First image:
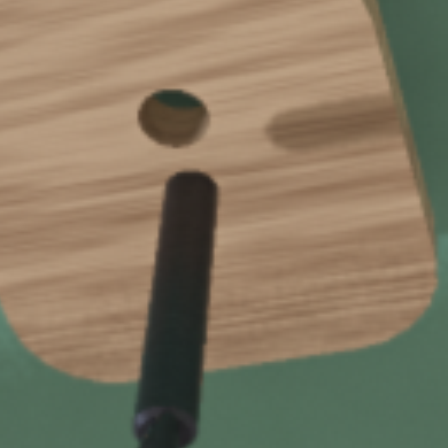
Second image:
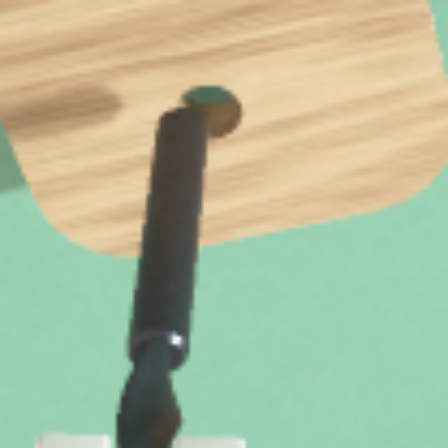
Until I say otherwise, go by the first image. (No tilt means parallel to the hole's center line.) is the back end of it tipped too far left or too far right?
right
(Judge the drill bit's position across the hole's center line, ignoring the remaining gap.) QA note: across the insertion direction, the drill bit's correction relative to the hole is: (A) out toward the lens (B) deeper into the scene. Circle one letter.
A
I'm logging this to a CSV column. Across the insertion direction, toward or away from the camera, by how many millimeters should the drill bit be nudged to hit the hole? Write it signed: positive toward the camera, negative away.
2.8
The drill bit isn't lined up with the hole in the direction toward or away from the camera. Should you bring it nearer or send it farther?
Nearer
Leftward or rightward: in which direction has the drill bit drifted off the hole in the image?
Rightward
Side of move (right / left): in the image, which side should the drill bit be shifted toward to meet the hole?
Left
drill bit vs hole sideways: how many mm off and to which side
2.8 mm, right
